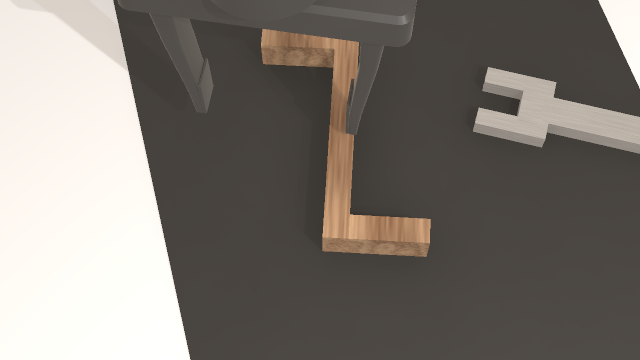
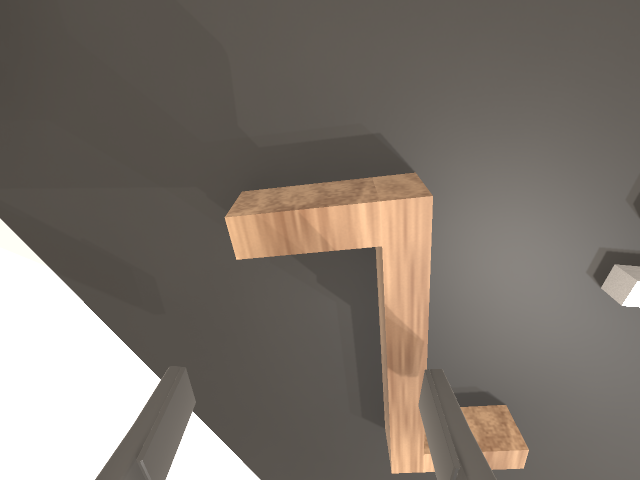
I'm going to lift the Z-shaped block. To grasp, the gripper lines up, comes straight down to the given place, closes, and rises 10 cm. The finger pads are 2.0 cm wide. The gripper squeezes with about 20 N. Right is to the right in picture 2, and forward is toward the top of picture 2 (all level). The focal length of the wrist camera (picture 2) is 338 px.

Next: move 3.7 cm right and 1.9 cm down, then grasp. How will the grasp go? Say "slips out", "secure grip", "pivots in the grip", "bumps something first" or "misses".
secure grip
